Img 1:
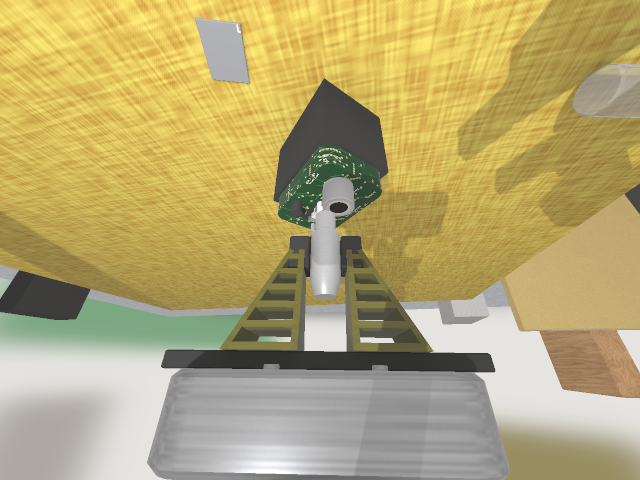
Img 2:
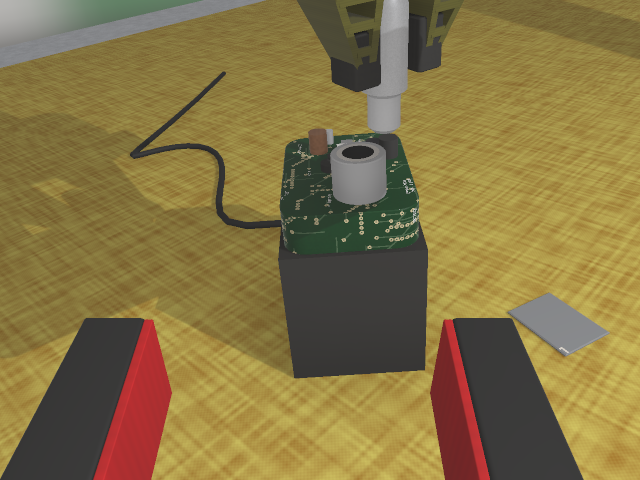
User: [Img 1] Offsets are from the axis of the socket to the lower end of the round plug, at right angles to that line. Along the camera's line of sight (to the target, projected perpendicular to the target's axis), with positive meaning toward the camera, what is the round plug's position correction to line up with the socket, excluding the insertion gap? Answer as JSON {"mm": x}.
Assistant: {"mm": -4.9}

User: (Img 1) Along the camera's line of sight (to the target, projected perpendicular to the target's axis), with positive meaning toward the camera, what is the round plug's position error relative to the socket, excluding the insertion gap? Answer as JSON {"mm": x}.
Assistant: {"mm": 4.9}

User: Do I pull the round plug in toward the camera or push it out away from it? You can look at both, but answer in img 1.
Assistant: Push it out away from the camera, 4.9 mm.

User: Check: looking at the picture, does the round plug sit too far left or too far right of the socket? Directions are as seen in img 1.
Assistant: Too far left

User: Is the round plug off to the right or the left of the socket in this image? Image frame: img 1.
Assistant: The left

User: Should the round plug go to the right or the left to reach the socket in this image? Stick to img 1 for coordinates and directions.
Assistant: The right

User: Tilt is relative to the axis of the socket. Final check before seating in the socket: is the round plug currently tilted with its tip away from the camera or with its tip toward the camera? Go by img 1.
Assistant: It is tilted with its tip 2° away from the camera.
